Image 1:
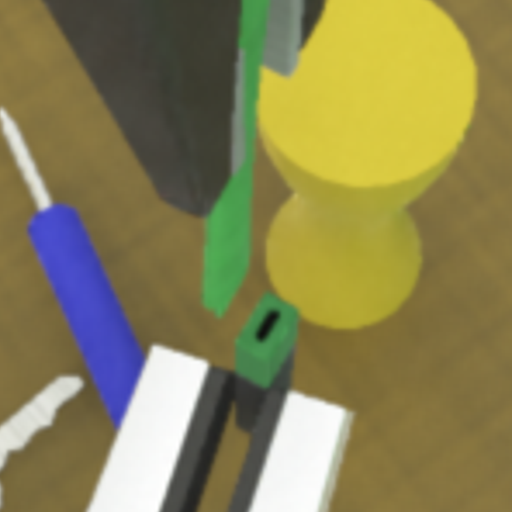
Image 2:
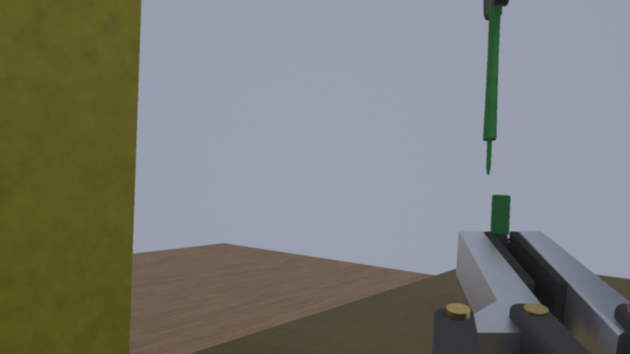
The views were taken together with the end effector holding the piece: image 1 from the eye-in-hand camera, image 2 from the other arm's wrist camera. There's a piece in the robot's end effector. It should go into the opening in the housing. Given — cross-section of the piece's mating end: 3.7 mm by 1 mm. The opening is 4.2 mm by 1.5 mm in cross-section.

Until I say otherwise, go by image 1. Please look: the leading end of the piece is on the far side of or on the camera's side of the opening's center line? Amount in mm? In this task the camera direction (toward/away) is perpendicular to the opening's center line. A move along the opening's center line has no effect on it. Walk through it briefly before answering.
Image 1: tip at [224, 309], opening at [267, 325]
Image 2: tip at [488, 174], opening at [501, 194]
Let g be the gap along the axis, d the offset away from image 1's camera, and s the offset to the right in image 1
s ≈ -4.8 mm
In image 1 it looks 1.5 mm out along the axis: 0.3 g + 0.95 d + 0.04 s = 1.5
In image 2 it looks 5.7 mm out along the axis: 1.0 g - 0.01 d = 5.7
Solving: g = 5.7 mm, d = 0.0 mm
=> 0.0 mm
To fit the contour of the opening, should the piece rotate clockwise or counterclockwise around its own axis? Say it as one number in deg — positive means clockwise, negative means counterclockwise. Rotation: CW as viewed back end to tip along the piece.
3
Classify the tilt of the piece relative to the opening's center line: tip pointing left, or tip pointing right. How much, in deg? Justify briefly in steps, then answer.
Tip at [224, 309]
30 mm back along its center line: [229, 200]
If it were straight, that would be at [222, 210]
The difference has a component of 6.9 px right
At about 10.66 px/mm, that's 6.9 / 10.66 = 0.6 mm
Its back end leans asin(0.6 / 30) = 1° that way, so its tip points left
=> Left, 1 deg
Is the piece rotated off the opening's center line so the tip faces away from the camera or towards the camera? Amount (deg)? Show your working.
If it were straight, the piece would be seen about 18° from end-on
It's seen about 20° from end-on
Its back end leans 20 - 18 = 2° away from the camera, so its tip points towards the camera
=> Towards, 2 deg
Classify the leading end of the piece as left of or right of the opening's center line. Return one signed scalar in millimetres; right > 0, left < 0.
-4.8
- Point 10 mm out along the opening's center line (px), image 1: [268, 297]
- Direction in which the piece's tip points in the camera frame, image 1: [-0.06, 0.46, 0.88]
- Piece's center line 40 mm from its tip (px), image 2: [493, 40]
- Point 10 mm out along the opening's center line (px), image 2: [502, 161]
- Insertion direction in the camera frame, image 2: [-0.05, 1.00, -0.02]
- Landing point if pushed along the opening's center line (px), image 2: [487, 194]
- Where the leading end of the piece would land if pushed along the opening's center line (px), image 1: [224, 324]
